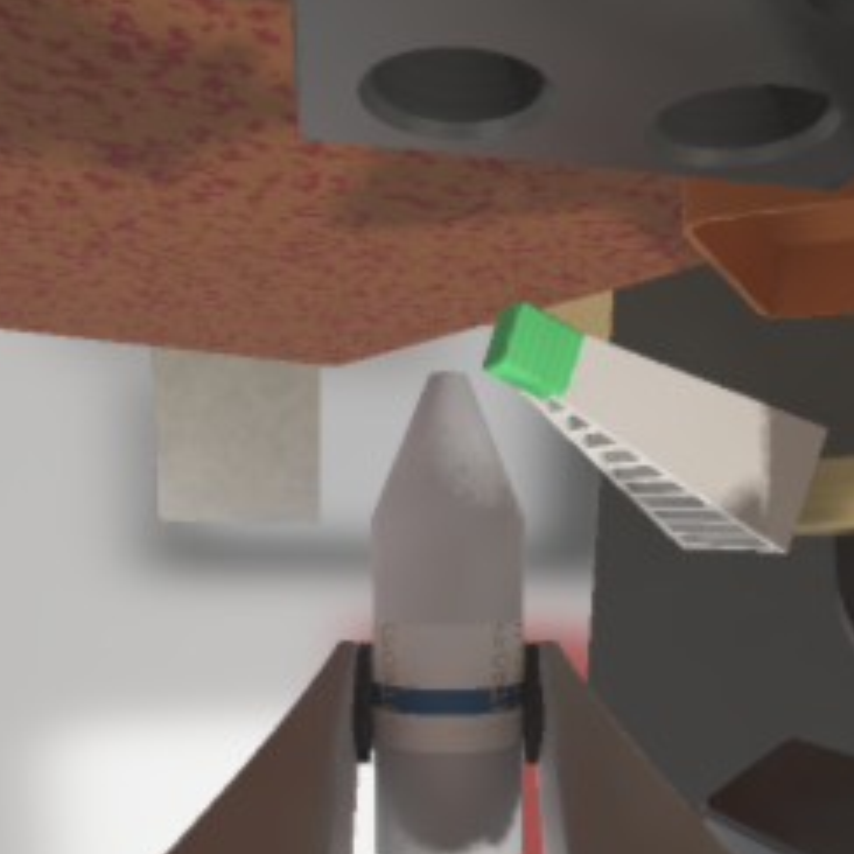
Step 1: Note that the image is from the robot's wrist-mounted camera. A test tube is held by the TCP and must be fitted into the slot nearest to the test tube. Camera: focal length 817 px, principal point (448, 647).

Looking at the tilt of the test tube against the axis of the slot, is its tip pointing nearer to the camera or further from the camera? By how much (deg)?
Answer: 5 deg further

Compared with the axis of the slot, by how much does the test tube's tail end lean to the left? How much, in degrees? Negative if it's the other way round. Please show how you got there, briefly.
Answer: Tip at (447, 376)
50 mm back along its center line: (447, 684)
If it were straight, that would be at (438, 679)
The difference has a component of 10.0 px to the right
At about 5.9 px/mm, that's 10.0 / 5.9 = 1.7 mm
Its tail end leans asin(1.7 / 50) = 2° that way, so its tip points to the left
Answer: -2

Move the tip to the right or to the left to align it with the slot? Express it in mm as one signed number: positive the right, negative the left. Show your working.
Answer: Tip at (447, 376), slot at (457, 99)
Gap along the axis ≈ 40.0 mm
Pushed straight in, it lands at (457, 99)
Its miss has a component of 0.0 px to the left
Scale that way ≈ 6.62 px/mm
Offset = 0.0 / 6.62 = 0.0 mm
Answer: 0.0

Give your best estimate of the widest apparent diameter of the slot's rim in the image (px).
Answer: 171

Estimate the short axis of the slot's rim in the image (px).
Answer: 81

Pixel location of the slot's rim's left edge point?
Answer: (371, 96)

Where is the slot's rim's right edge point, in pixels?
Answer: (542, 102)
